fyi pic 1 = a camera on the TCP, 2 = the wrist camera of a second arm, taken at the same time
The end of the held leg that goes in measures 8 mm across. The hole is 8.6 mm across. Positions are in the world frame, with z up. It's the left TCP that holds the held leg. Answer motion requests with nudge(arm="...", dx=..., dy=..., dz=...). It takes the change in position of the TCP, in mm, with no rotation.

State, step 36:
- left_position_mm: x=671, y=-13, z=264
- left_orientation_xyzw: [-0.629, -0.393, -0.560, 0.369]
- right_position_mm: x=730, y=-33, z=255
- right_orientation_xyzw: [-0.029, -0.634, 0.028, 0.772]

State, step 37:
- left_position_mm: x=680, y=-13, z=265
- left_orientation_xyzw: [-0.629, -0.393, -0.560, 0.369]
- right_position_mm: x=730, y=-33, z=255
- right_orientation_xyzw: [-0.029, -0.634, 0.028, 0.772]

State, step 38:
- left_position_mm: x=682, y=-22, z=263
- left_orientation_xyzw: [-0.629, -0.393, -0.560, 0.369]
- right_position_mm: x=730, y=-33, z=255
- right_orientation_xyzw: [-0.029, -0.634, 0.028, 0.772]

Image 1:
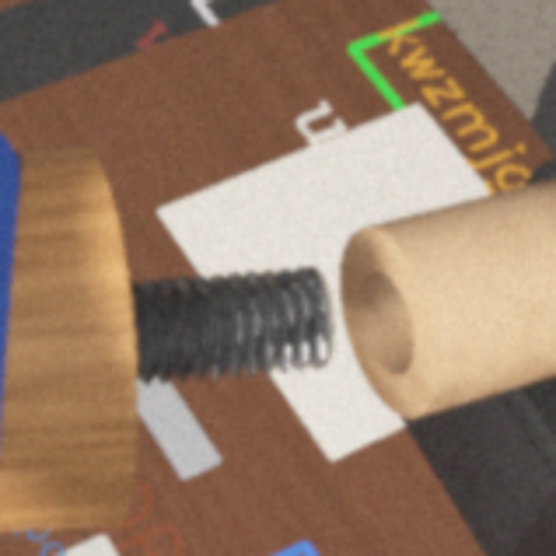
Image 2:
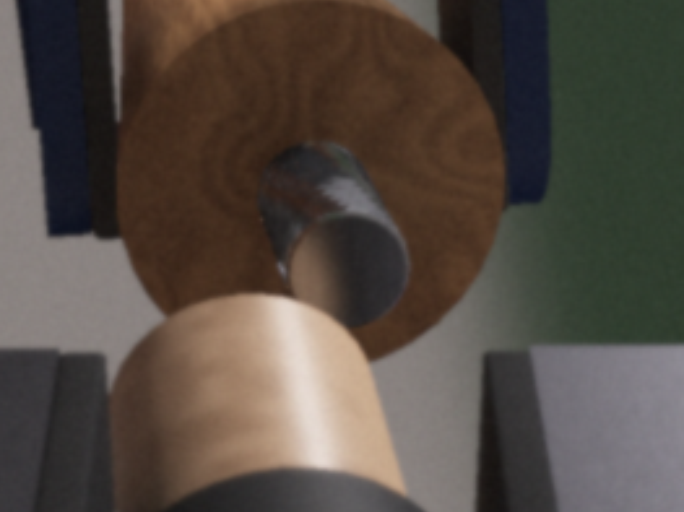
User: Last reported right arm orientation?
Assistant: [-0.029, -0.634, 0.028, 0.772]
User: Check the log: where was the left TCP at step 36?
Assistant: x=671, y=-13, z=264
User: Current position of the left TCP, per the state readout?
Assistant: x=682, y=-22, z=263
